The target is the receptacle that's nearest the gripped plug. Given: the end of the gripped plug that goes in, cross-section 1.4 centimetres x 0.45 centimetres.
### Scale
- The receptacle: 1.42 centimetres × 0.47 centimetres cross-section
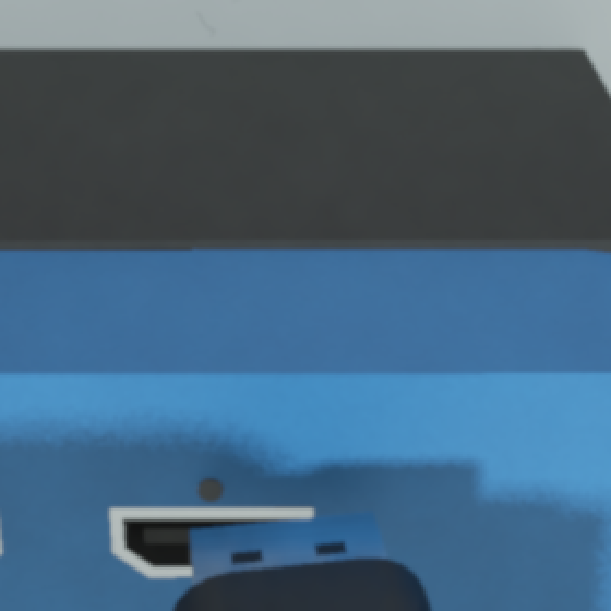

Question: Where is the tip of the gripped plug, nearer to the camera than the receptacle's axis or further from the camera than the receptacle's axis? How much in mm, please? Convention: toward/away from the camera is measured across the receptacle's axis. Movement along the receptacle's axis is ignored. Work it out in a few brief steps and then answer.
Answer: Tip at (282, 543), receptacle at (212, 542)
Gap along the axis ≈ 4.3 mm
Pushed straight in, it lands at (284, 508)
Its miss has a component of 39.8 px nearer to the camera
Scale that way ≈ 10.39 px/mm
Offset = 39.8 / 10.39 = 3.8 mm
Answer: 3.8 mm nearer
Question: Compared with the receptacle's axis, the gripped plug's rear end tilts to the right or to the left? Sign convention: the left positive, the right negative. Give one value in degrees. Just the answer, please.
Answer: -9
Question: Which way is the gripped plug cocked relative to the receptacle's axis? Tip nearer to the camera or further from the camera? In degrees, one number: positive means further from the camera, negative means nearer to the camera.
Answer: 4
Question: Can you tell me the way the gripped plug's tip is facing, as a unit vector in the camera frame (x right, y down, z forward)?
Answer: [-0.16, -0.28, 0.95]
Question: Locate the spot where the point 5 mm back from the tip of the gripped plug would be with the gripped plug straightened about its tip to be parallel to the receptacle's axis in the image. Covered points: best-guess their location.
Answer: (279, 589)
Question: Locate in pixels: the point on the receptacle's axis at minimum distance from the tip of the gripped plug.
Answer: (208, 579)
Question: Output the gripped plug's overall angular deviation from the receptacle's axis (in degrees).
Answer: 9
